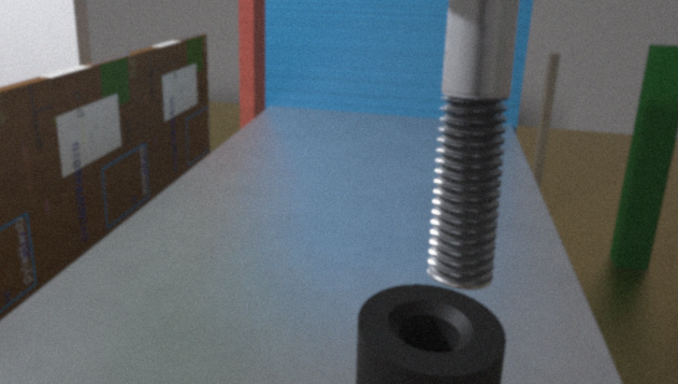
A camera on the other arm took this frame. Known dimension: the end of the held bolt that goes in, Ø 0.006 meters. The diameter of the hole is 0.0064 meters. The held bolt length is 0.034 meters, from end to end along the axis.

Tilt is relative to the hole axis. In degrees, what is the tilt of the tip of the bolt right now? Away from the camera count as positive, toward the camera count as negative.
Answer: -8.3°
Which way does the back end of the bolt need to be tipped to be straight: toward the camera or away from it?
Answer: The back end needs to be tipped toward the camera.
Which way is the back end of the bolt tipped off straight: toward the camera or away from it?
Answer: The back end is tipped away from the camera.
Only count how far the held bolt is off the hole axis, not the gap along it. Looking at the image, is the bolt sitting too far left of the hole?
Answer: No
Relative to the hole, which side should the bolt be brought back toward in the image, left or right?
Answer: Left
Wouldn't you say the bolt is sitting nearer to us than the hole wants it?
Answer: Yes
